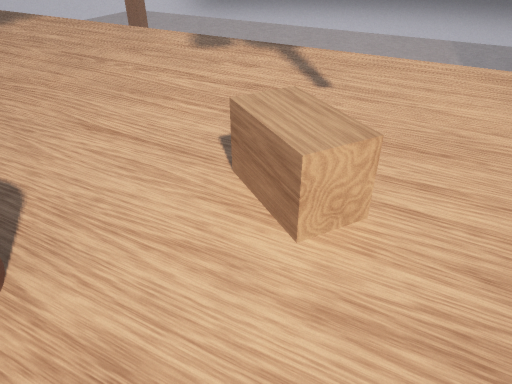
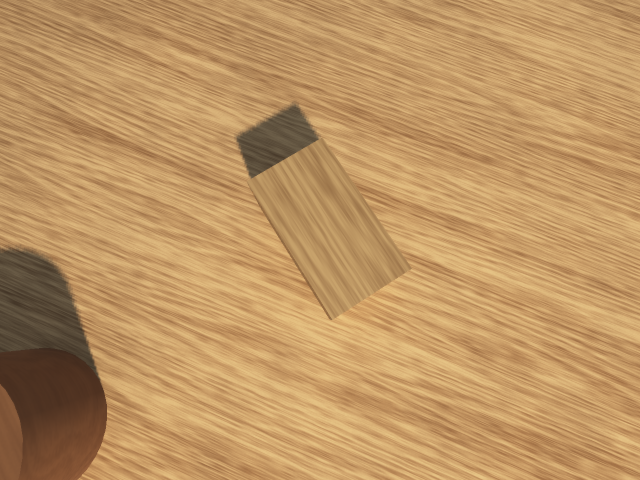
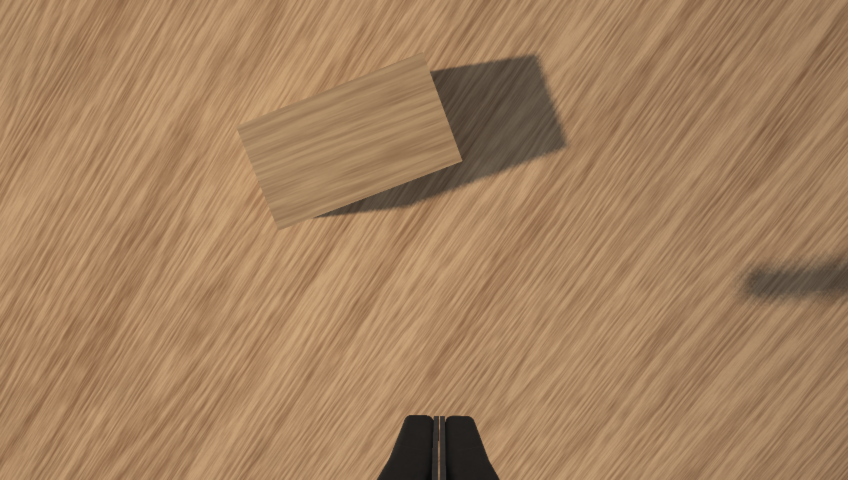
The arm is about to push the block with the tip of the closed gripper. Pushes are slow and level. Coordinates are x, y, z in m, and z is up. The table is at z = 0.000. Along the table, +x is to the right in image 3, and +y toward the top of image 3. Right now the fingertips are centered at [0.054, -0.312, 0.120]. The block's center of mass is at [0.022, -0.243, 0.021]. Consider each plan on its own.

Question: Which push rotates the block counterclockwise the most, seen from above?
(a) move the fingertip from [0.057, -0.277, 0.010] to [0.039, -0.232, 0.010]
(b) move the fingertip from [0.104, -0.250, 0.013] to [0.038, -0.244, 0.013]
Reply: (a)

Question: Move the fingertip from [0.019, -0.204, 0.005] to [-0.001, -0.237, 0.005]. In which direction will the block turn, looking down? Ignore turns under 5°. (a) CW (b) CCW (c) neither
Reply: b

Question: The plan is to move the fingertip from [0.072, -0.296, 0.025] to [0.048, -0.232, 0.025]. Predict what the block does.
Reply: It slides, and turns counterclockwise by about 35° (seen from above).

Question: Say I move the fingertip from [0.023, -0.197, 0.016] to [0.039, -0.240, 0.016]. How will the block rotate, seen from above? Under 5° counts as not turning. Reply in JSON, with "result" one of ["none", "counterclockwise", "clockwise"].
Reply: {"result": "clockwise"}

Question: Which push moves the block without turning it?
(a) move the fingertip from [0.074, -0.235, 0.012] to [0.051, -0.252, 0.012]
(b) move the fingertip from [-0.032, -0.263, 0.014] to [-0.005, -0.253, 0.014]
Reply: (b)

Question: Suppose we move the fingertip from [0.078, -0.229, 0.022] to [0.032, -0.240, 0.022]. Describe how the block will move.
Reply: It slides along with almost no turn.

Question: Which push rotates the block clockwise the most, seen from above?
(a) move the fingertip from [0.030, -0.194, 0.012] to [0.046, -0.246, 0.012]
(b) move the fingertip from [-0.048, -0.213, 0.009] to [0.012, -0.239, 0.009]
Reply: (a)

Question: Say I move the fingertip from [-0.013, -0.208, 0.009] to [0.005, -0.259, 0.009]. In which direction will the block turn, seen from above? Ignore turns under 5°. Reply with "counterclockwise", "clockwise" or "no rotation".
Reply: counterclockwise

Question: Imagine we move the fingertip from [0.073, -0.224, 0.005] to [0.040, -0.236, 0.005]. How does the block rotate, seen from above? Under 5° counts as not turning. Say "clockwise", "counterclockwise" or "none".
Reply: none

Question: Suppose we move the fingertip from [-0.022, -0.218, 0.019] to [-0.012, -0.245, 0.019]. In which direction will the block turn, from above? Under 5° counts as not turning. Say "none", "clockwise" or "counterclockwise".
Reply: counterclockwise

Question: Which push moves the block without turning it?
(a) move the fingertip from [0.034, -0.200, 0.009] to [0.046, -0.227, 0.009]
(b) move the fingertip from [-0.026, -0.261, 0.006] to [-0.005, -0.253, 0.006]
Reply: (b)
